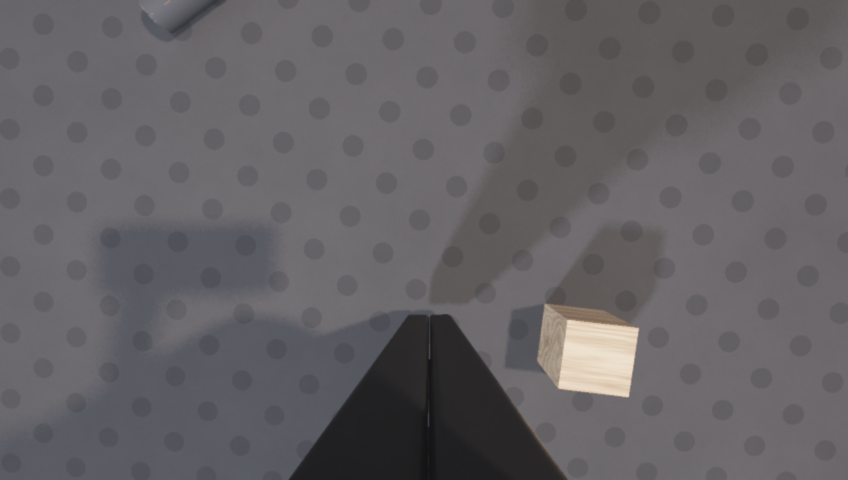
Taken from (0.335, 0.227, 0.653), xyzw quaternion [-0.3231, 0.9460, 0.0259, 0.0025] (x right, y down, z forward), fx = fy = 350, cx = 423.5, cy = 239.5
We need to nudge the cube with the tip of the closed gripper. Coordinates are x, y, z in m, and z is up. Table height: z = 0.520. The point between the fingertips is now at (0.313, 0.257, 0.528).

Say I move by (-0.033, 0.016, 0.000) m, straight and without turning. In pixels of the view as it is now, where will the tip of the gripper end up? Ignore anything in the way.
(474, 414)

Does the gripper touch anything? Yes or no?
No
